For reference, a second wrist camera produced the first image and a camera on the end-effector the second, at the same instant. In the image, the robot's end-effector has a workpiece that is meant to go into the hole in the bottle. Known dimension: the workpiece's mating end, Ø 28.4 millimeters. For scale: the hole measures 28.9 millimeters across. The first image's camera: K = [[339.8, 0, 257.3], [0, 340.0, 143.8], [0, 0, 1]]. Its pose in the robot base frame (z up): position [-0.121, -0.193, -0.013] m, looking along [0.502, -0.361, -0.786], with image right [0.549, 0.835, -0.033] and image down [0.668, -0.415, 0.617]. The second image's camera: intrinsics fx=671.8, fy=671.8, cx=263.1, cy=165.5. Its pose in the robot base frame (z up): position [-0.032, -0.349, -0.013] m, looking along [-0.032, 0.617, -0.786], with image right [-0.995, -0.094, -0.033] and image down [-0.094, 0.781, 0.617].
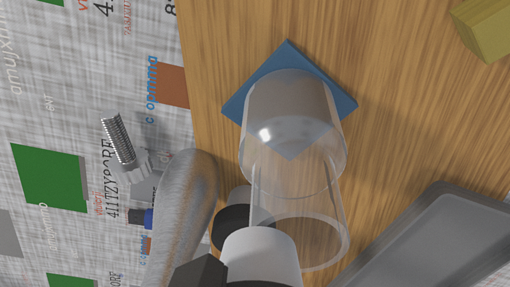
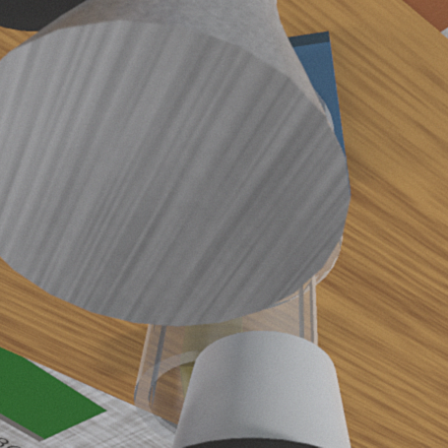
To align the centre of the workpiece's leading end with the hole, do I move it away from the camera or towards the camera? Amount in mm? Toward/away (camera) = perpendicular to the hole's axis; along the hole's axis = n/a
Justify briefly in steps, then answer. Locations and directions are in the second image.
The second image: leading end at (264, 375), hole at (226, 406)
The first image: leading end at (259, 249), hole at (298, 244)
Let g be the gap along the axis, d the offset away from the second image's camera, and s the offset to the right in the second image
s ≈ 6.3 mm
In the second image it looks -5.4 mm out along the axis: 0.85 g + 0.53 d - 0.02 s = -5.4
In the first image it looks -13.2 mm across the axis (right is positive): 0.87 d - 0.48 s = -13.2
Solving: g = 1.1 mm, d = -11.7 mm
Answer: 11.7 mm away
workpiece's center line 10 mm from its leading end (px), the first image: (258, 276)
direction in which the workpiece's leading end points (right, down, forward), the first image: [0.03, -0.62, 0.79]
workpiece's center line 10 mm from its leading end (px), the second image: (262, 429)
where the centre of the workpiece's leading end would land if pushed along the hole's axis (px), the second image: (264, 370)
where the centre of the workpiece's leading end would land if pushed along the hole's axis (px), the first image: (259, 246)
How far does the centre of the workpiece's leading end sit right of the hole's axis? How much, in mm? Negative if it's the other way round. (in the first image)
-13.2
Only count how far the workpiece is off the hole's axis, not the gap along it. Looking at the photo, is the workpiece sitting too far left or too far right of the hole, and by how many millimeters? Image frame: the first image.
Too far left, 13.2 mm
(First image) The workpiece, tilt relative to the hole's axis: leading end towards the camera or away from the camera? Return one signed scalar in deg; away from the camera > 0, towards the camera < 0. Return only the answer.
0
